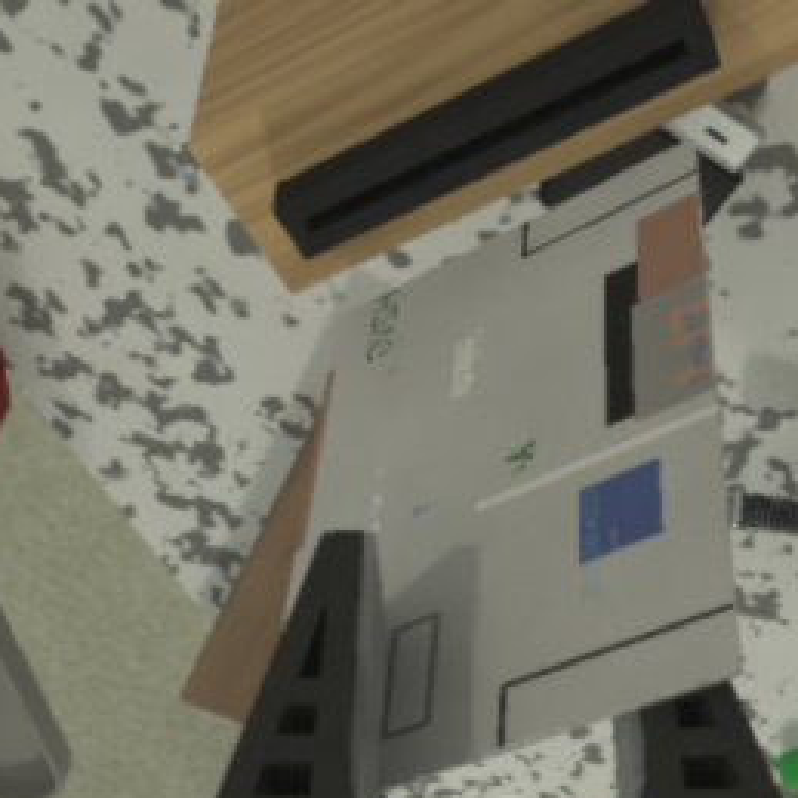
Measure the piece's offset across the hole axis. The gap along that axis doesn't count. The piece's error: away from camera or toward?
Away from the camera.
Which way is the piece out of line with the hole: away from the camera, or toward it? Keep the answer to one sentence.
It is out of line away from the camera.
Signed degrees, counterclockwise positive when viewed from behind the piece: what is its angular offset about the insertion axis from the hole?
+5
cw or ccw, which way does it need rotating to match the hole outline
cw
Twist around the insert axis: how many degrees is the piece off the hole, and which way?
5°, counterclockwise
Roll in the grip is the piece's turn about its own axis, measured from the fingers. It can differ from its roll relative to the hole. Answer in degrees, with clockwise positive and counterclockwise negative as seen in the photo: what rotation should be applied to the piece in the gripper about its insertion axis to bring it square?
+30°
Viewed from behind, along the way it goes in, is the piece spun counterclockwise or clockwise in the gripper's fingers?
counterclockwise
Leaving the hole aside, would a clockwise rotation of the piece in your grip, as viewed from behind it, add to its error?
No
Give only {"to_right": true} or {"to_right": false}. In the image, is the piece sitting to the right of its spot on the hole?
{"to_right": true}
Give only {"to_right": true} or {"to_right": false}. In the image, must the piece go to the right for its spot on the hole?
{"to_right": false}
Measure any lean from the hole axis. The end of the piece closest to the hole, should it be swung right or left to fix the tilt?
It should be swung left.
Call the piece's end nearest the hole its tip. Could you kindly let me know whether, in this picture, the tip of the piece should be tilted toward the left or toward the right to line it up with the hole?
The tip should be tilted toward the left.
